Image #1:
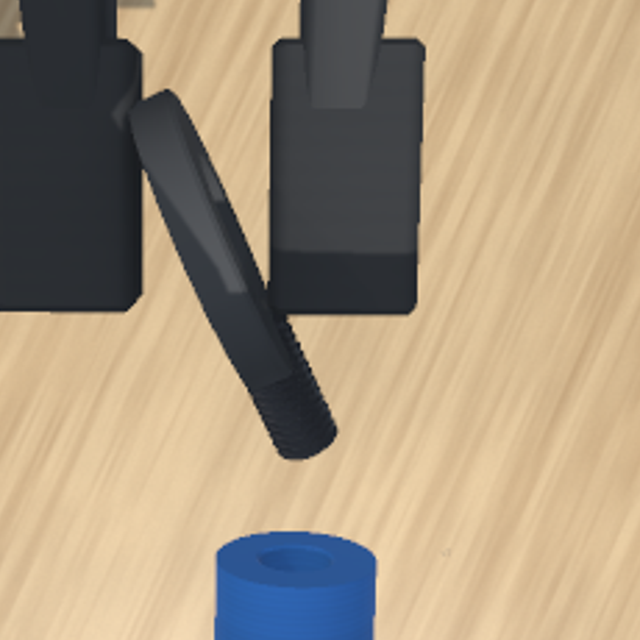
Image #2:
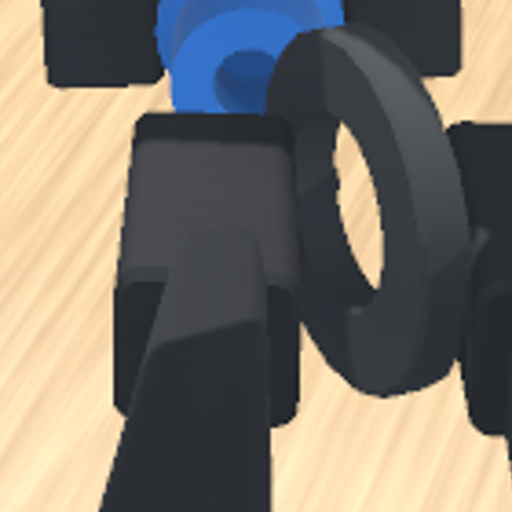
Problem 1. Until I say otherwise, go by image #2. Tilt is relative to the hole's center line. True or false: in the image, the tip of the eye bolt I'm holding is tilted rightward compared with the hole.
False
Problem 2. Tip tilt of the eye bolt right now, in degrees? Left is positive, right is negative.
+23°
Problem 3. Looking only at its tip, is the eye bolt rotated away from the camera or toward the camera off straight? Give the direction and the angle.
Away from the camera, 17°
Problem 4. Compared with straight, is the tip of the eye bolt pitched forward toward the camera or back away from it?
The tip is pitched back away from the camera.
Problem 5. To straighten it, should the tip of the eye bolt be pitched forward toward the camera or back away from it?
The tip should be pitched forward toward the camera.
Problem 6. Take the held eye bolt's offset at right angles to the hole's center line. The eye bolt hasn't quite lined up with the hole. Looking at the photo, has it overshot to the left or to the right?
It has overshot to the left.
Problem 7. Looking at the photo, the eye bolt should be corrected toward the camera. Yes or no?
Yes
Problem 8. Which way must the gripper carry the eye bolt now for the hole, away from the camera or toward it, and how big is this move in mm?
Toward the camera, 1.6 mm.
